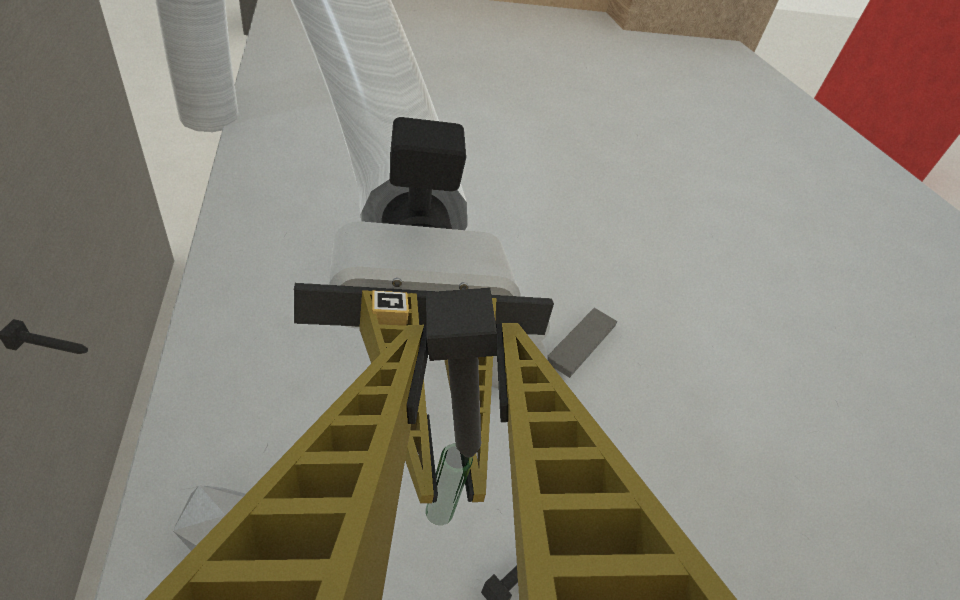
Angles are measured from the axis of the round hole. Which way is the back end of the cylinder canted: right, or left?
It's canted left.
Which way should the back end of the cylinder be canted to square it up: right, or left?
It should be canted right.
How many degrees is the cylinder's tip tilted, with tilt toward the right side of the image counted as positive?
12°
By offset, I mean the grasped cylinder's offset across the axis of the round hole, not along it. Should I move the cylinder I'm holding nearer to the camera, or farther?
I should move it farther.
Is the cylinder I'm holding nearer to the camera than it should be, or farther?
It's nearer than it should be.
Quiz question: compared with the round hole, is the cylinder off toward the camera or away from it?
Toward it
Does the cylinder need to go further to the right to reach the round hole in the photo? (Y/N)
N
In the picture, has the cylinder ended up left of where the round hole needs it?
No
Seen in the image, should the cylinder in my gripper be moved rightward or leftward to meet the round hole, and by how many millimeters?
Leftward, 3 mm
